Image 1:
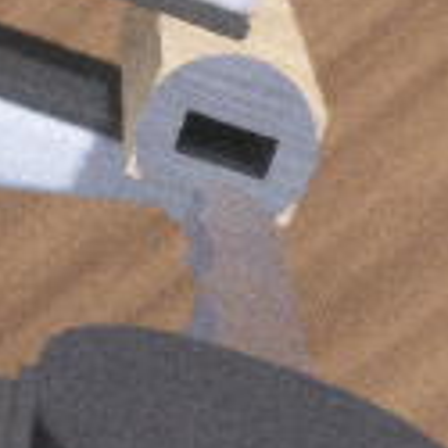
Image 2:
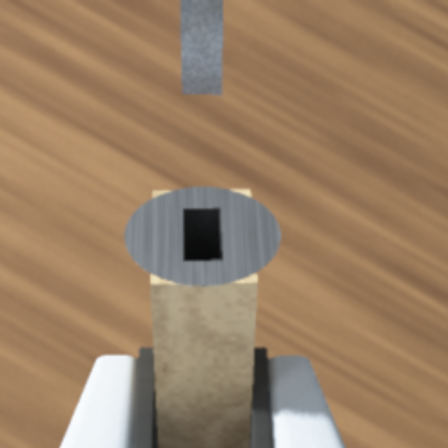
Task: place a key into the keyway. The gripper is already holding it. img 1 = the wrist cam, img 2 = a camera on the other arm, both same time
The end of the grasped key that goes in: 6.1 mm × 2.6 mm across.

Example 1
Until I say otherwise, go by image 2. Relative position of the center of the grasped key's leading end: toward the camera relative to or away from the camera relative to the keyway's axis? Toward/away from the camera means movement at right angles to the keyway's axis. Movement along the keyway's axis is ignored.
Toward
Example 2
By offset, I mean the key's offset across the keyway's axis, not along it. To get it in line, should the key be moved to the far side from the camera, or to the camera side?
To the far side from the camera, 1.4 mm.
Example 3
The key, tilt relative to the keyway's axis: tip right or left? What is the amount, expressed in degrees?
0°
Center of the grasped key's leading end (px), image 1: [216, 202]
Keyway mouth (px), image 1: [226, 145]
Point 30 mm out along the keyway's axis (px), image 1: [255, 307]
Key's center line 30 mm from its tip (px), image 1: [248, 399]
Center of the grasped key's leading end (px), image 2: [202, 87]
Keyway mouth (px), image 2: [202, 234]
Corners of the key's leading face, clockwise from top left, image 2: [182, 79], [221, 80], [221, 94], [182, 94]
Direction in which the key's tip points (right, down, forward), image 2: [0.00, 0.66, 0.75]
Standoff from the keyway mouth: 13.4 mm
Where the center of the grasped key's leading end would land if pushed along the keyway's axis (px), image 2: [202, 245]
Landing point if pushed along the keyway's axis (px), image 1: [206, 138]
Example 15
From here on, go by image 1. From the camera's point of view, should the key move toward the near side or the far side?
Toward the far side.
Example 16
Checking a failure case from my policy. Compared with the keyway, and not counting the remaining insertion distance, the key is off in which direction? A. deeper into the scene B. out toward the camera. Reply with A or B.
B
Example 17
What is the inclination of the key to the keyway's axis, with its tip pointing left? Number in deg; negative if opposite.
0
